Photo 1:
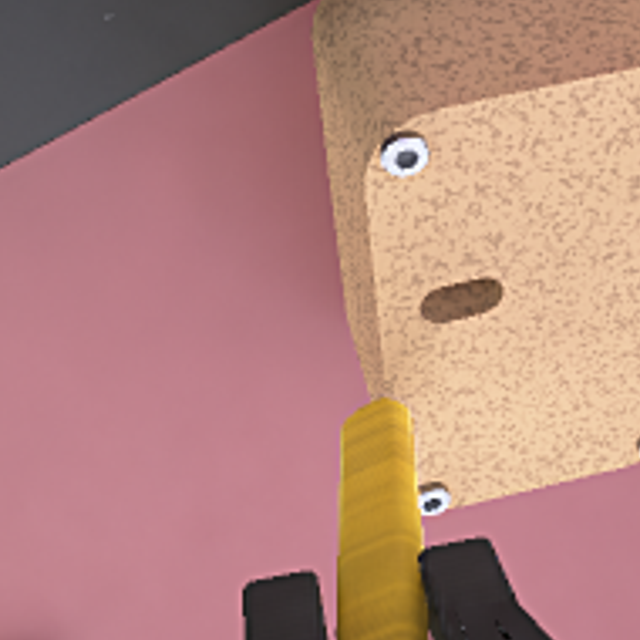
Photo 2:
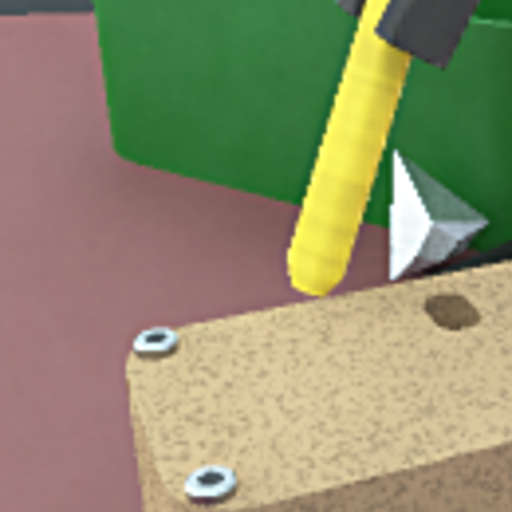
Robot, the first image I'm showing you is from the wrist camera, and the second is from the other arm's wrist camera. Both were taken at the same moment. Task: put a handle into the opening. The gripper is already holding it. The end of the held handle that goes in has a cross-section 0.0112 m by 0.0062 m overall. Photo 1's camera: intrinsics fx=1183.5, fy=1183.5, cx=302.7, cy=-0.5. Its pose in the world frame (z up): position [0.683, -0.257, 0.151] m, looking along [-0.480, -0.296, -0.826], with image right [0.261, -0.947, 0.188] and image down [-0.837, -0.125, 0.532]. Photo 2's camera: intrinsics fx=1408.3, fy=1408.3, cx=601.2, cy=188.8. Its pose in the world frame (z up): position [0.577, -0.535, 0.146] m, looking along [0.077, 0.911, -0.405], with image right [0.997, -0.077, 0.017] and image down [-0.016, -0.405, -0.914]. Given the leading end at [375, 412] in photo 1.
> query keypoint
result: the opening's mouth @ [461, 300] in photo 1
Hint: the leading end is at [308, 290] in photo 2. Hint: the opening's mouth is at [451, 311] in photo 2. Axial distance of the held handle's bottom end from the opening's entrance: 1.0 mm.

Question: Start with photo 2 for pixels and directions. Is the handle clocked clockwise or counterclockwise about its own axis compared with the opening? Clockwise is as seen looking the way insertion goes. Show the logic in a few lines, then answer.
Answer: Across its leading end, its midline runs from [299, 289] to [317, 291]
Matched to the opening, that would run from [297, 287] to [319, 292]
So it's rolled about 19° counterclockwise
Answer: Counterclockwise
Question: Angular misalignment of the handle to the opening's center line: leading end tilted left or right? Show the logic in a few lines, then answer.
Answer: Leading end at [308, 290]
30 mm back along its center line: [362, 114]
If it were straight, that would be at [295, 117]
The difference has a component of 66.0 px right
At about 6.44 px/mm, that's 66.0 / 6.44 = 10.2 mm
Its tail end leans asin(10.2 / 30) = 20° that way, so its leading end points left
Answer: Left
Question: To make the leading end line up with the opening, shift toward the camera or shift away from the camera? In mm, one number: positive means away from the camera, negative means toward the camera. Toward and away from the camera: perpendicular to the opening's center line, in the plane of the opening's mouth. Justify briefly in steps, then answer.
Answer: Photo 2: leading end at [308, 290], opening at [451, 311]
Photo 1: leading end at [375, 412], opening at [461, 300]
Let g be the gap along the axis, d the offset away from photo 2's camera, and s the offset to the right in photo 2
s ≈ -22.7 mm
In photo 2 it looks 4.3 mm out along the axis: 0.88 g + 0.48 d + 0.03 s = 4.3
In photo 1 it looks -18.6 mm across the axis (right is positive): -0.87 d + 0.49 s = -18.6
Solving: g = 1.0 mm, d = 8.6 mm
Answer: -8.6
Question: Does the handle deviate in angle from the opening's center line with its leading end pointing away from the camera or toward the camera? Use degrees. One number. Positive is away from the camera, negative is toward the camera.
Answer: -17
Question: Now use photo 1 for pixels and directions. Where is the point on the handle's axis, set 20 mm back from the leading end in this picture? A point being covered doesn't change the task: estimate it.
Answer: [378, 489]
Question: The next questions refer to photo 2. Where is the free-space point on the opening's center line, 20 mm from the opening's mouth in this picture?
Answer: [448, 197]
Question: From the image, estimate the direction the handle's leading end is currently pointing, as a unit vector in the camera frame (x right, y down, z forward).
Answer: [-0.30, 0.95, 0.06]
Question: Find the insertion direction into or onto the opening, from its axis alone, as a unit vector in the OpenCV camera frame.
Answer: [-0.02, 0.91, 0.41]
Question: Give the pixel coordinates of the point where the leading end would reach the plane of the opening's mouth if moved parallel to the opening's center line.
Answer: [308, 295]
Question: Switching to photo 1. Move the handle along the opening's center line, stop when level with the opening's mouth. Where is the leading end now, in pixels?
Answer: [374, 407]
